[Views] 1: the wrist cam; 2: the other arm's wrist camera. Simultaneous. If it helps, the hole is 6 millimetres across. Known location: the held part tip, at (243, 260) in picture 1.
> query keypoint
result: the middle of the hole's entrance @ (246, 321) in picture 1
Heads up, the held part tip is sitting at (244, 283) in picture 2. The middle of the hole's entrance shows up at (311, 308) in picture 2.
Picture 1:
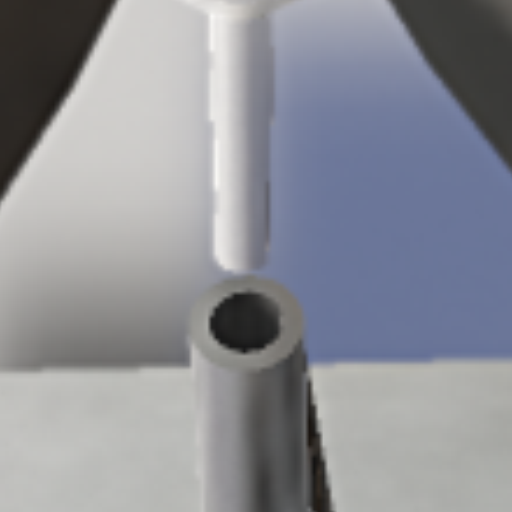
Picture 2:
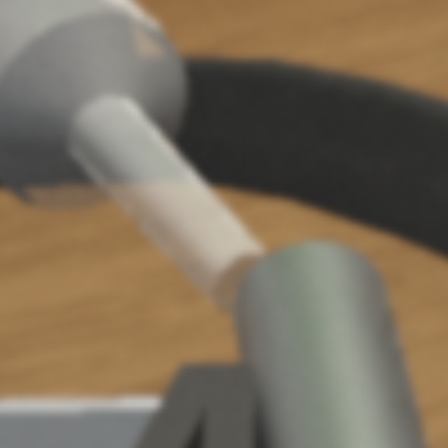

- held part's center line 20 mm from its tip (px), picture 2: (109, 137)
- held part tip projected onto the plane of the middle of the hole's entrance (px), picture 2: (249, 310)
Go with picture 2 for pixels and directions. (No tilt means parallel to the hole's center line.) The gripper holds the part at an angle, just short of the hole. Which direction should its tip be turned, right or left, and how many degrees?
Left, 21 degrees
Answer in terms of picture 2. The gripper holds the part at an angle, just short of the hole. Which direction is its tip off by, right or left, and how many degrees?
Right, 21 degrees
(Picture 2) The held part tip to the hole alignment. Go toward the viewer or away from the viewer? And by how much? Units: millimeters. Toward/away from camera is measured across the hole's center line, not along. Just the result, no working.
1 mm away
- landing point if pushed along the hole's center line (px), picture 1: (244, 285)
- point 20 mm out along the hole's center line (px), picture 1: (236, 129)
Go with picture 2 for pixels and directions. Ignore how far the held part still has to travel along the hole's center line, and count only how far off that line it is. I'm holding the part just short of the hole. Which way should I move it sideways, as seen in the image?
Right.
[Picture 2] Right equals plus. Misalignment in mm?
-4 mm
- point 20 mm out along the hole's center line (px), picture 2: (274, 132)
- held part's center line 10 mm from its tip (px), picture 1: (242, 140)
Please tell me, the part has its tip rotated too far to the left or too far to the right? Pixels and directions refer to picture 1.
Too far to the left.
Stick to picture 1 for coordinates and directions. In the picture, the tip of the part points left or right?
left
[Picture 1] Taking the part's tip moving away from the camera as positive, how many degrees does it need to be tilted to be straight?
21°
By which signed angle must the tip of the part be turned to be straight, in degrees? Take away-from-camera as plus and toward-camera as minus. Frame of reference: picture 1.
+21°
